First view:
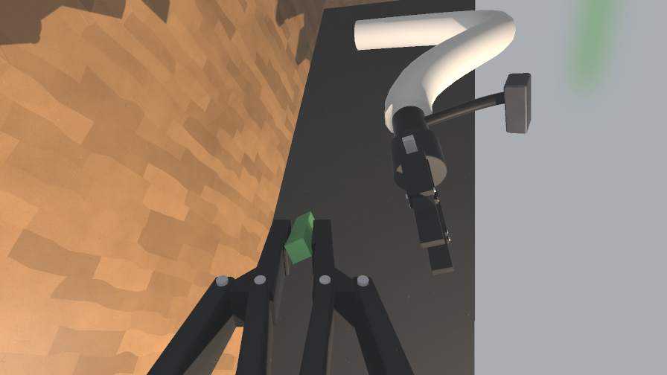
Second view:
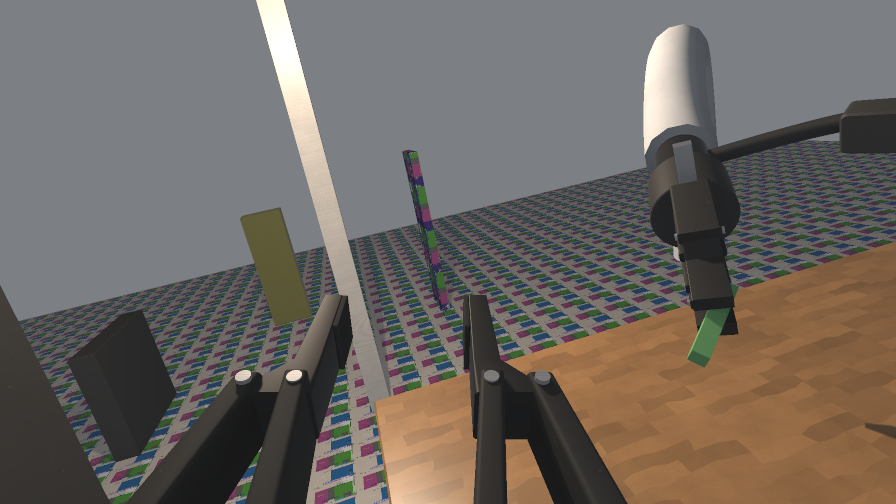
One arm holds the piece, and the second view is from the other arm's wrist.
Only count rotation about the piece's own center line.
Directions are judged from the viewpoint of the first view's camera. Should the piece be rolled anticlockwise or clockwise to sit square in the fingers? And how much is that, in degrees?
25 deg clockwise
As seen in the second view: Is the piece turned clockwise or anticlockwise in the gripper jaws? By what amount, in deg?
25 deg clockwise
